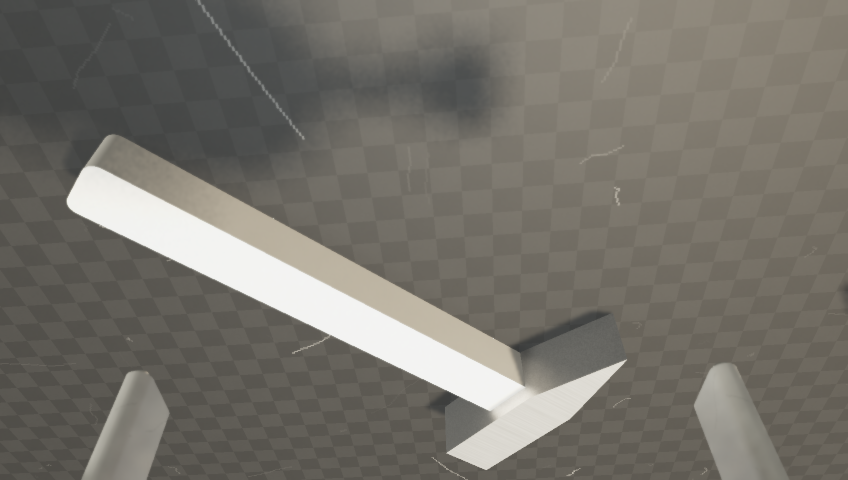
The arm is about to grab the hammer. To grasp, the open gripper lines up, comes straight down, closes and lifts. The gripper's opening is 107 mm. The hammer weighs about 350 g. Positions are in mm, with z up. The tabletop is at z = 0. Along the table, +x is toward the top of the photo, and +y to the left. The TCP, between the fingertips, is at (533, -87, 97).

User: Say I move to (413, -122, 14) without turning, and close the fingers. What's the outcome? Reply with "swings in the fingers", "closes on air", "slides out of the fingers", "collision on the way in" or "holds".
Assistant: holds

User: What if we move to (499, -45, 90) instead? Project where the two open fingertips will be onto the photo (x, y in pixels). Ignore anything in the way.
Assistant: (38, 451) and (478, 445)

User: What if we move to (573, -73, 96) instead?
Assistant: (10, 234) and (683, 224)
